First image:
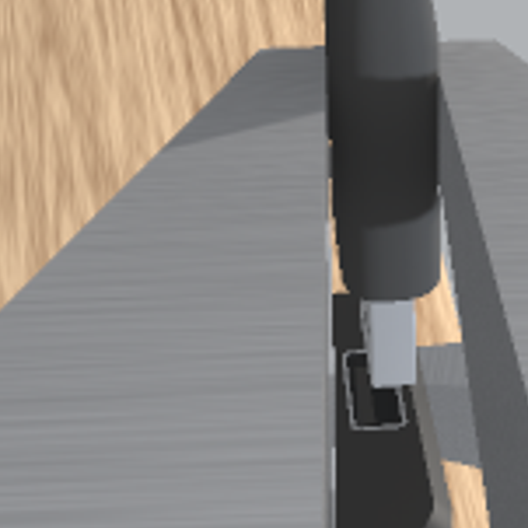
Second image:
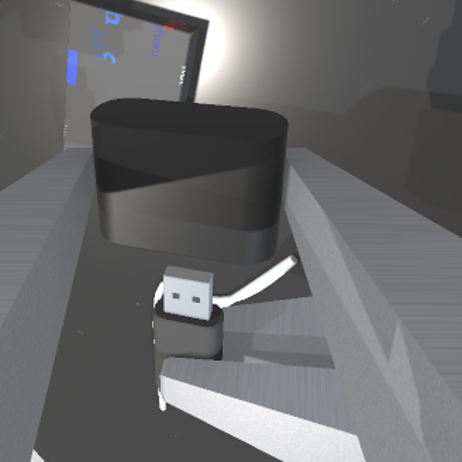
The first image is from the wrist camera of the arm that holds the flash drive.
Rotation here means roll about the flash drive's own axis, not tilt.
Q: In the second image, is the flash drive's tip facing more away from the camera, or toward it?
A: Toward
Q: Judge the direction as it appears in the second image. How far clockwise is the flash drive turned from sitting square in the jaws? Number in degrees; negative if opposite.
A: 3.8
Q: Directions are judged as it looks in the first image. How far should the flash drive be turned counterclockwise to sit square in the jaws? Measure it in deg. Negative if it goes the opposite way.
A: -3.8
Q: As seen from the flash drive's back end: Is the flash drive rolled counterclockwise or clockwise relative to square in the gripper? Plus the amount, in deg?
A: Counterclockwise, 3.8 degrees
